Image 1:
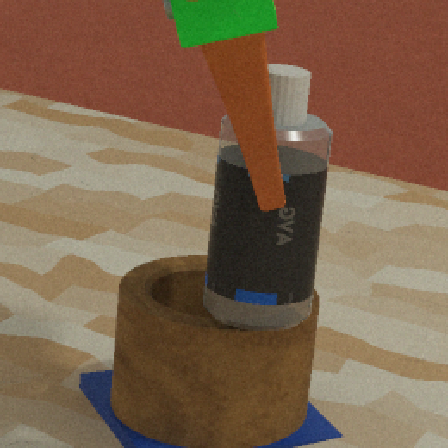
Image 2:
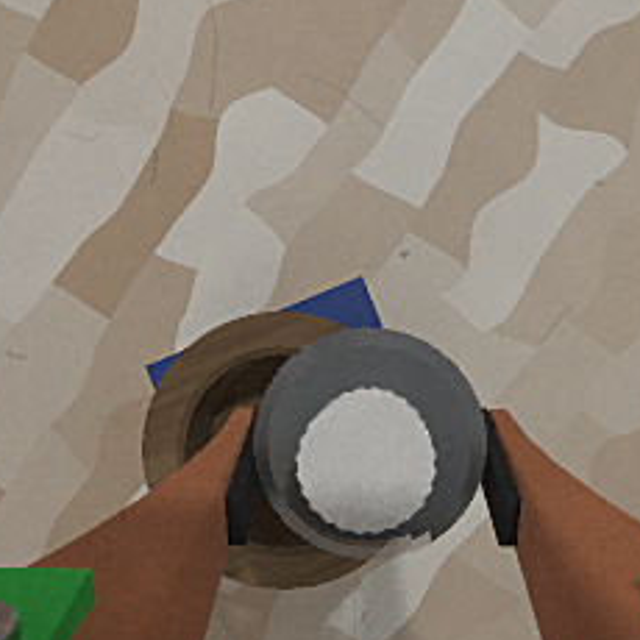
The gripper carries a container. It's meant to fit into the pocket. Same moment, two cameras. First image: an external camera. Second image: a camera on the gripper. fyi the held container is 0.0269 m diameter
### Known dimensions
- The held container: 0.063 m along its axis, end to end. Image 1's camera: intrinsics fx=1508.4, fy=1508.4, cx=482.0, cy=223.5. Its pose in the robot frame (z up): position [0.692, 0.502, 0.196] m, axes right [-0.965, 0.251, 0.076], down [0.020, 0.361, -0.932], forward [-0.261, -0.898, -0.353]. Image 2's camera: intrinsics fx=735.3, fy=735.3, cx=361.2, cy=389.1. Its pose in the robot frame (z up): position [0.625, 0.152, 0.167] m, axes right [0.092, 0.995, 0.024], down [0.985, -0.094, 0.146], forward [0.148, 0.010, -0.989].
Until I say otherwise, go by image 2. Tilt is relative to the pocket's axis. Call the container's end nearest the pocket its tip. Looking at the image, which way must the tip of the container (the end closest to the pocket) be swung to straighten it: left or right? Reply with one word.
left

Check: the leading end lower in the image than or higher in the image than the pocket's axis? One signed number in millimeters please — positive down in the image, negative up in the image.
-8.7

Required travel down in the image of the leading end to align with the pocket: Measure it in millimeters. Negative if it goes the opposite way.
8.7

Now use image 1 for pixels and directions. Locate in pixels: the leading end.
[256, 313]

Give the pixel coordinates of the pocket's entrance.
[220, 290]

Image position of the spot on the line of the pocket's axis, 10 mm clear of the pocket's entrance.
[224, 254]

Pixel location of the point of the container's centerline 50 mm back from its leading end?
[277, 121]

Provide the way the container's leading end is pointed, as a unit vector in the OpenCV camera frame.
[-0.15, 0.95, 0.28]

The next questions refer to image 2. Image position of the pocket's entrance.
[282, 452]

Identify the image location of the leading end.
[376, 406]

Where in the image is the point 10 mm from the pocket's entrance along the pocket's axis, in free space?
[275, 462]

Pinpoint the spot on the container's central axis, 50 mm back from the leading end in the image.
[369, 446]

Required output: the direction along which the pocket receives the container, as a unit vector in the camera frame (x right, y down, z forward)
[0.01, -0.07, 1.00]

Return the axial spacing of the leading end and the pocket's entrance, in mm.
1.2 mm

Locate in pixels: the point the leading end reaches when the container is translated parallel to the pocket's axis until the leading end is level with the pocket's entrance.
[376, 405]

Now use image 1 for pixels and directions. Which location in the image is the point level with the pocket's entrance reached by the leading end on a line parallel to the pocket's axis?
[255, 318]

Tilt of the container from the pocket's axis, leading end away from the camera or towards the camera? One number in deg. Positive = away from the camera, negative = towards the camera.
-1.7

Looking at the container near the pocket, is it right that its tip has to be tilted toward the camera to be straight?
No

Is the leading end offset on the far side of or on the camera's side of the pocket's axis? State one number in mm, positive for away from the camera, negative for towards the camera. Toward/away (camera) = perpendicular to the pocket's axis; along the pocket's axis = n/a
-16.8

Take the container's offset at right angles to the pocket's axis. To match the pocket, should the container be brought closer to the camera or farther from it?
Farther
